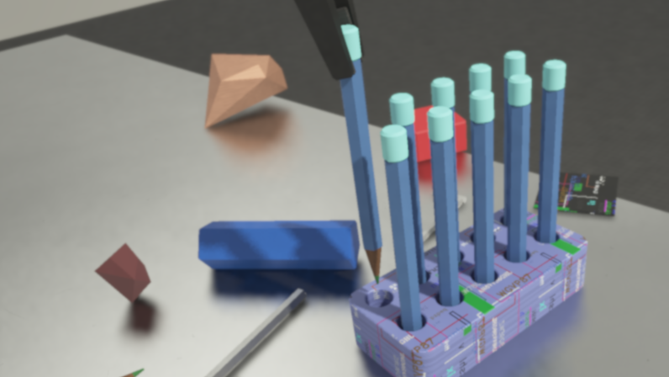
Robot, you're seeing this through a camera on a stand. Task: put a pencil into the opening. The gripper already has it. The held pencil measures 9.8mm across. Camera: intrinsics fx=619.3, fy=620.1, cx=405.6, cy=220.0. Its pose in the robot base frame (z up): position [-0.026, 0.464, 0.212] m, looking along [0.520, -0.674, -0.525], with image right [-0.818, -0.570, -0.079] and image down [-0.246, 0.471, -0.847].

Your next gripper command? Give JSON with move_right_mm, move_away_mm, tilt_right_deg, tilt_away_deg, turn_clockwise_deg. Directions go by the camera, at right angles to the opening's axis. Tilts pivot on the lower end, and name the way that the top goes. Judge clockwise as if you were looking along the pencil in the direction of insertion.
{"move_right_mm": -0.1, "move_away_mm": -0.8, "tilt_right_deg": 0, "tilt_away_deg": 0, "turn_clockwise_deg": 0}
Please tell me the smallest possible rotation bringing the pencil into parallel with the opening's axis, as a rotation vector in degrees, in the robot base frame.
[0, 0, 0]
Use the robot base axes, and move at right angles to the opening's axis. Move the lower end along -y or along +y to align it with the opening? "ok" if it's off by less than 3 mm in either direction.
ok
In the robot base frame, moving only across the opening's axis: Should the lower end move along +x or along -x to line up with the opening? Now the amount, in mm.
-x, 0.5 mm
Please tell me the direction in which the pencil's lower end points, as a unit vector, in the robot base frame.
[0.00, 0.00, -1.00]
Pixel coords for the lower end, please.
x=377, y=283
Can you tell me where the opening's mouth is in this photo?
x=379, y=297
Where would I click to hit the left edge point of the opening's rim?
x=365, y=299
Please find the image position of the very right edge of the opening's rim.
x=393, y=295
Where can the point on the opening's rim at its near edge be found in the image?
x=380, y=306
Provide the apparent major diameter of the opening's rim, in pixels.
28 px
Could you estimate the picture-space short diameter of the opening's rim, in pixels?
18 px
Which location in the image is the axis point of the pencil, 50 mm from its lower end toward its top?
x=365, y=191
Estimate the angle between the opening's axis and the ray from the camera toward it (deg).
52 degrees
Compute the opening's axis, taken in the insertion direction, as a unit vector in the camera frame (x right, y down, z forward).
[0.08, 0.85, 0.53]
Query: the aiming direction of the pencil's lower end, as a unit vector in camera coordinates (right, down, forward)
[0.08, 0.85, 0.53]
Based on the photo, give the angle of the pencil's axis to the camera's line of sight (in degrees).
53 degrees
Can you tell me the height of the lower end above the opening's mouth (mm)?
7.7 mm
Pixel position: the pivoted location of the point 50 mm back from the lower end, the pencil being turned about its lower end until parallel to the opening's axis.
x=365, y=191
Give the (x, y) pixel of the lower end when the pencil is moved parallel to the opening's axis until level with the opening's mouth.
x=379, y=296
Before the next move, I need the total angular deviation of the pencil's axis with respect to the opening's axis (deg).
0 degrees
